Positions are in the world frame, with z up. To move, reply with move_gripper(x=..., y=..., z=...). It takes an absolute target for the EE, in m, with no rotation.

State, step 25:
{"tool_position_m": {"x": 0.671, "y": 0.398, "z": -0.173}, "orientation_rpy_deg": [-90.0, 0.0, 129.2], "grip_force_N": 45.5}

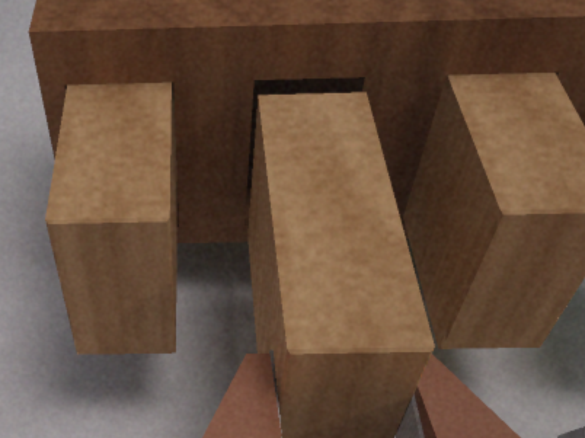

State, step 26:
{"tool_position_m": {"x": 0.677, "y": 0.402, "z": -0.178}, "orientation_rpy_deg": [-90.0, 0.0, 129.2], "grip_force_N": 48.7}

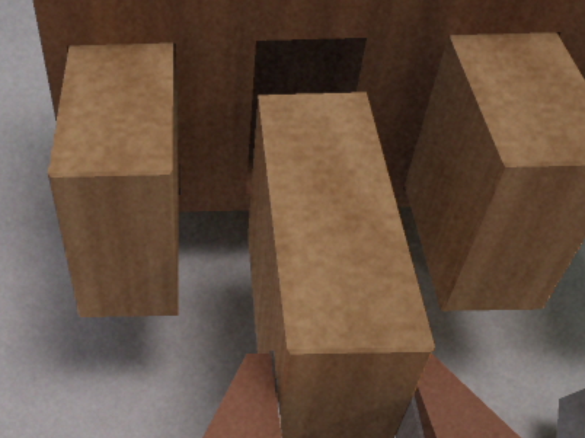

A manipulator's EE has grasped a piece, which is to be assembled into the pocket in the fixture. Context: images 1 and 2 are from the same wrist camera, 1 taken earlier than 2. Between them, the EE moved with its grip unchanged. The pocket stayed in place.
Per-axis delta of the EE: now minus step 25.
{"x": 0.006, "y": 0.004, "z": -0.005}
